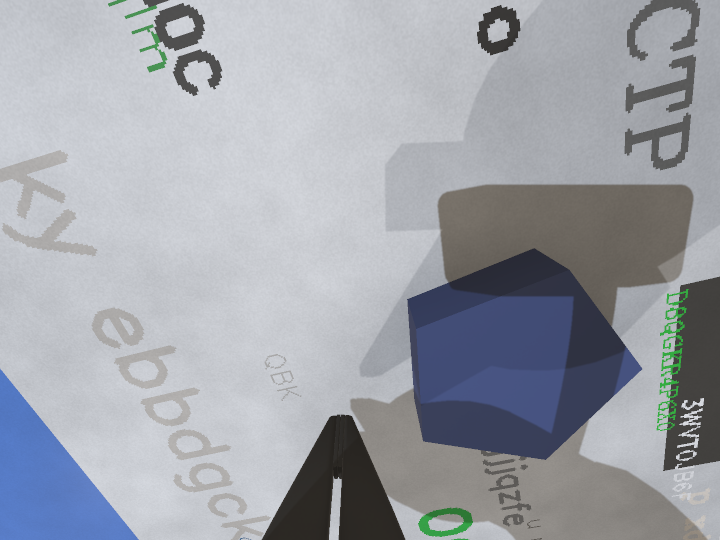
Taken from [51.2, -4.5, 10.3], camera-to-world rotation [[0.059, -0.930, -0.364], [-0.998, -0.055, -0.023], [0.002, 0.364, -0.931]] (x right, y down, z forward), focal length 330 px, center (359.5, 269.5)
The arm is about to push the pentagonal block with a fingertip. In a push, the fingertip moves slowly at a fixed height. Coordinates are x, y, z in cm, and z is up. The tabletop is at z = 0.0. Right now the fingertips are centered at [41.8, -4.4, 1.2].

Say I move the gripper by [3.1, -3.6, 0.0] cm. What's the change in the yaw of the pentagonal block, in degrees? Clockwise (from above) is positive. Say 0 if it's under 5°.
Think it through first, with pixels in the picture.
The push goes from [341, 420] to [455, 352].
In the picture, it goes mostly right.
The center of mass is at [505, 361]. Projected to the push's height, it's at [508, 366].
The push's line passes above the center of mass.
Pushing right, above the center of mass, turns it clockwise.
Answer: 15

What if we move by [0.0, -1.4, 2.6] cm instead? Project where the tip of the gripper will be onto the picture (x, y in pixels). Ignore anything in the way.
[384, 495]
